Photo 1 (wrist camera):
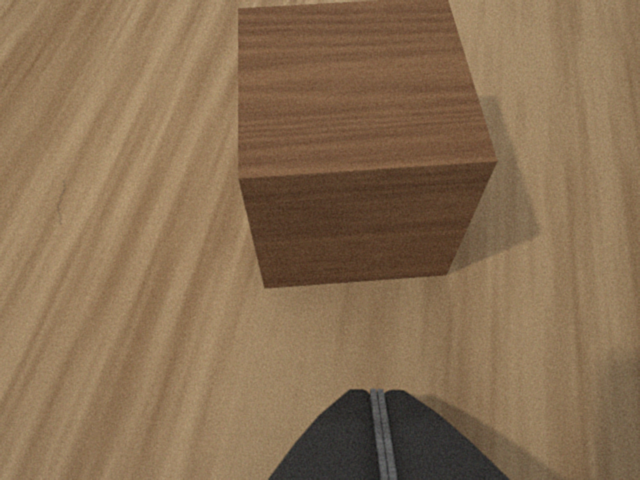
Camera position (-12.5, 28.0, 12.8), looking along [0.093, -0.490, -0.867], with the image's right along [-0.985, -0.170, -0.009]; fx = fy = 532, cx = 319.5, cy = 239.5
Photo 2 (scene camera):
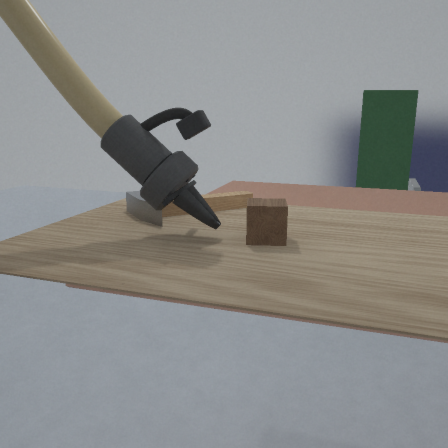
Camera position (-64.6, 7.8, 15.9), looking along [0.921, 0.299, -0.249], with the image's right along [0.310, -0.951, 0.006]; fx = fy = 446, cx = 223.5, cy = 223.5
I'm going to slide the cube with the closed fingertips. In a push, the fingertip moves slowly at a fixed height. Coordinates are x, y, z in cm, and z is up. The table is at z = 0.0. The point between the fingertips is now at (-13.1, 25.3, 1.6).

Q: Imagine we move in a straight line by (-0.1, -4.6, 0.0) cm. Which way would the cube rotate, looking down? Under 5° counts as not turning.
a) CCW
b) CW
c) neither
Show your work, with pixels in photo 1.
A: The push goes from (376, 402) to (402, 217).
In photo 1, it goes mostly up.
The center of mass is at (350, 151). Projected to the push's height, it's at (348, 173).
The push's line passes right of the center of mass.
Pushing up, right of the center of mass, turns it counterclockwise.
Answer: a

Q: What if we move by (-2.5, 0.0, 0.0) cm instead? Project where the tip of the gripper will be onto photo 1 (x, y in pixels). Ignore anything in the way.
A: (496, 423)
